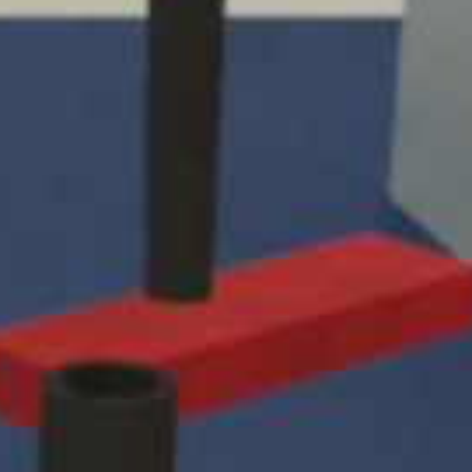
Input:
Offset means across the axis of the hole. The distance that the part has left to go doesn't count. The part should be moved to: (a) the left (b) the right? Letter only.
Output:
a
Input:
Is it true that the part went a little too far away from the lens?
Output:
No
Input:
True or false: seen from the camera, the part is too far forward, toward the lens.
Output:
True
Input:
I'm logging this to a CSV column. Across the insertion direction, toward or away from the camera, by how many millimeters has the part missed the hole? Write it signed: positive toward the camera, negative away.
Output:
3
